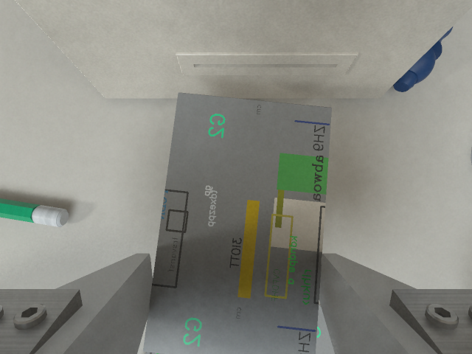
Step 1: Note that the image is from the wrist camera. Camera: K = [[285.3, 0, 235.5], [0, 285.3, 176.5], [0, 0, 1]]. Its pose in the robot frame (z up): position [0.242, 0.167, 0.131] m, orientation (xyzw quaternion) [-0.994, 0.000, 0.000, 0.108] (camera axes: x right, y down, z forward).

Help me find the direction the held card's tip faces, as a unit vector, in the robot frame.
[0.11, 0.99, 0.09]
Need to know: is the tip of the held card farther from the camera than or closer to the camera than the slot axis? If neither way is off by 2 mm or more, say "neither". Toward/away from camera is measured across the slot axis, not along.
Closer
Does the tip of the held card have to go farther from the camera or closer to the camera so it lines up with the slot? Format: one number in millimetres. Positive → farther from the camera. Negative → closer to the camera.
+7.0
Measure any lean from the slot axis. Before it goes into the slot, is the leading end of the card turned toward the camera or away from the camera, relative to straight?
toward
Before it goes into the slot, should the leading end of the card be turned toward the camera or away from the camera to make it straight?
away
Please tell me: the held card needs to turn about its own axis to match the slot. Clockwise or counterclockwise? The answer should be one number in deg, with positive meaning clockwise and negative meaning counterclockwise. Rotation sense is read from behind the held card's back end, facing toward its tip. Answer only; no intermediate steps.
0
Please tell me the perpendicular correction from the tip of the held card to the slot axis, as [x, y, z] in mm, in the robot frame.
[4.8, 0.0, -6.6]
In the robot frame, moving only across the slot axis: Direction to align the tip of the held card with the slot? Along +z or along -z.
-z
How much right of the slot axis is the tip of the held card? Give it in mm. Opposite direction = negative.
-4.2
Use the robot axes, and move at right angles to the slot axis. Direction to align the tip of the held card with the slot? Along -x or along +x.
+x
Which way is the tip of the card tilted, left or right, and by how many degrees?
Right, 7 degrees
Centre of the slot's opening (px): (265, 65)
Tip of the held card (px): (254, 100)
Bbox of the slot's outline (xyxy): [193, 64, 337, 67]
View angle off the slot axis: 56°
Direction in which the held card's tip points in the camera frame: [0.11, -0.99, 0.12]
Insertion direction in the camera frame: [0.00, -0.98, 0.21]
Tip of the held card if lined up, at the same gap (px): (266, 108)
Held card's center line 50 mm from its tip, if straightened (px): (256, 246)
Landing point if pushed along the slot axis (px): (253, 55)
